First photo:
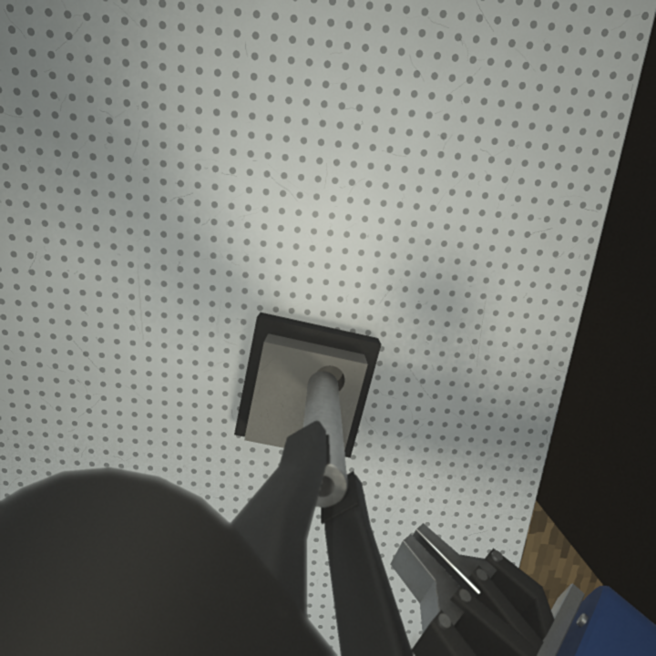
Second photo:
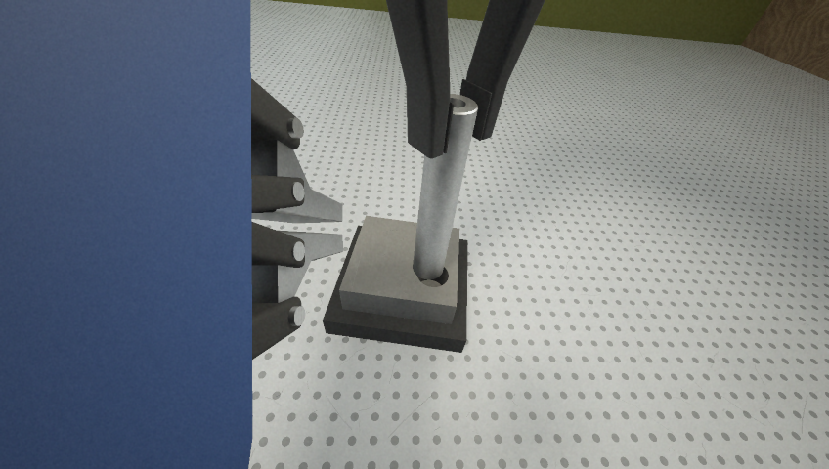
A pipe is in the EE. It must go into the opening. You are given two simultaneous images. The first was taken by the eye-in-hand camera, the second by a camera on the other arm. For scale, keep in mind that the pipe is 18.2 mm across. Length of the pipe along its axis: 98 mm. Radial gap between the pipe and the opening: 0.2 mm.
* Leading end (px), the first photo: (322, 385)
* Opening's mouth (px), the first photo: (329, 380)
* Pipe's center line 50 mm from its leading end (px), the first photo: (322, 424)
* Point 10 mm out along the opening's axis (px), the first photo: (329, 386)
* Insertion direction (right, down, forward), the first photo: [-0.02, -0.24, 0.97]
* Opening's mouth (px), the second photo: (432, 274)
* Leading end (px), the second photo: (427, 267)
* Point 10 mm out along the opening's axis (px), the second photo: (434, 263)
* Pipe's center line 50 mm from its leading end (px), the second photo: (438, 201)
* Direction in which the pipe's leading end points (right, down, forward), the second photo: [-0.09, 0.70, 0.71]
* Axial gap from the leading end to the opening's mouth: 1.6 mm
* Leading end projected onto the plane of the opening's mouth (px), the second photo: (427, 269)
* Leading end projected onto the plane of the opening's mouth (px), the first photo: (322, 384)
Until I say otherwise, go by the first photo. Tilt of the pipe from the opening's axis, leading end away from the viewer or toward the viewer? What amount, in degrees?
Away, 1 deg
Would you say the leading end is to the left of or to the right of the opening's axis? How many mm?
Left, 4.0 mm
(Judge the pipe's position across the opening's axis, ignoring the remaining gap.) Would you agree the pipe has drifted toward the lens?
No
